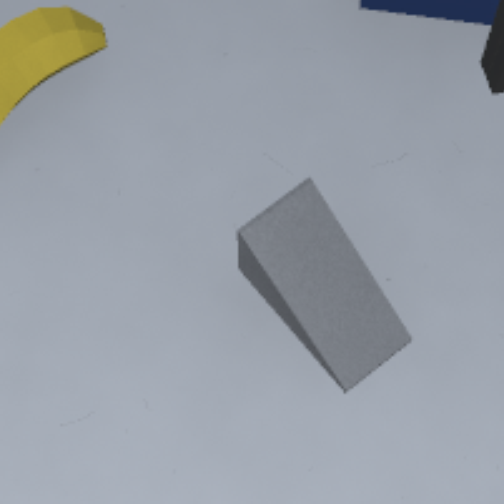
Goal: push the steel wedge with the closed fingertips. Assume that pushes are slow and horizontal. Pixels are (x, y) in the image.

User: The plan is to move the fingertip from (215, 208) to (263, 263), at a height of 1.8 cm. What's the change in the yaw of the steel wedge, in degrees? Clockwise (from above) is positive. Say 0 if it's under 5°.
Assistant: -14
